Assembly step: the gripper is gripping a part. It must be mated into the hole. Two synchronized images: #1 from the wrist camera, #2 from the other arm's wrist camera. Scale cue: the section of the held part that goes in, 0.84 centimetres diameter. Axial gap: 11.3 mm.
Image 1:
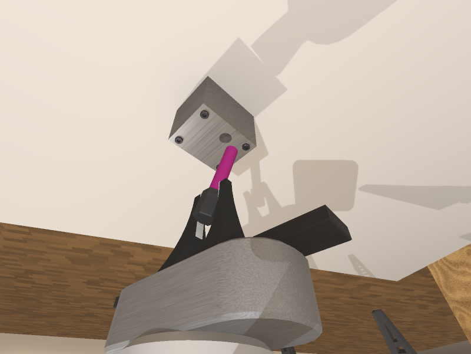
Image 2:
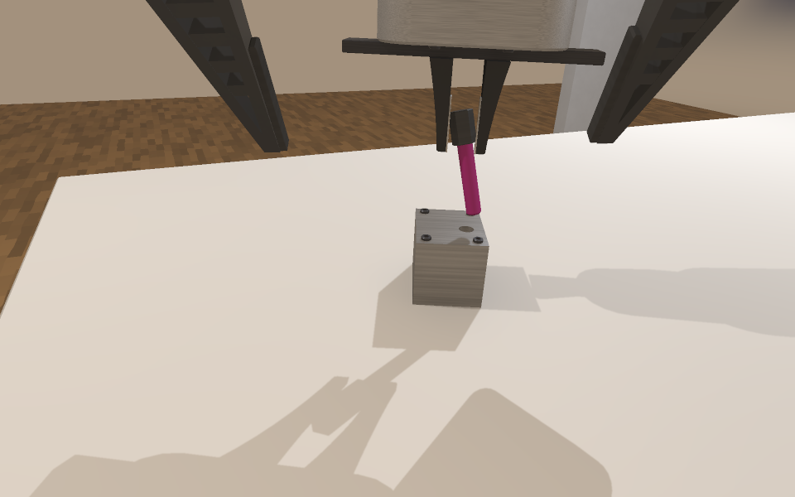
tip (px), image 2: [474, 214]
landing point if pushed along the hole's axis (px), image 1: [232, 139]
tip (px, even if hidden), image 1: [232, 149]
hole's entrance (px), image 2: [466, 229]
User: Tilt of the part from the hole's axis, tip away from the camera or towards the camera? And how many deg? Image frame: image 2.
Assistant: towards, 7.4°
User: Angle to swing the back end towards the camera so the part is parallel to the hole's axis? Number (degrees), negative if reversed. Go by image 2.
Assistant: 7.4
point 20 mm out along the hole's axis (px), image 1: [224, 157]
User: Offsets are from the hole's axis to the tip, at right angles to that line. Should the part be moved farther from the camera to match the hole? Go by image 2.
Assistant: Yes
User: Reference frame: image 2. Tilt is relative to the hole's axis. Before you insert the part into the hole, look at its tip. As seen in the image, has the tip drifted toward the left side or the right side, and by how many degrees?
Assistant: The right side, 13.5 degrees
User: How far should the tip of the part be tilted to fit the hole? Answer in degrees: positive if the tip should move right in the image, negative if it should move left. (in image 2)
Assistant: -13.5°
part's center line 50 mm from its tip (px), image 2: [462, 123]
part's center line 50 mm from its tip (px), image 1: [208, 208]
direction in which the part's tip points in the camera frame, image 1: [0.26, -0.72, 0.64]
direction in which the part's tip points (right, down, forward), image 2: [0.17, 0.94, 0.29]
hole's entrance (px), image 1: [225, 138]
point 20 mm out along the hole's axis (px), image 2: [469, 196]
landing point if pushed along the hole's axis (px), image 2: [472, 232]
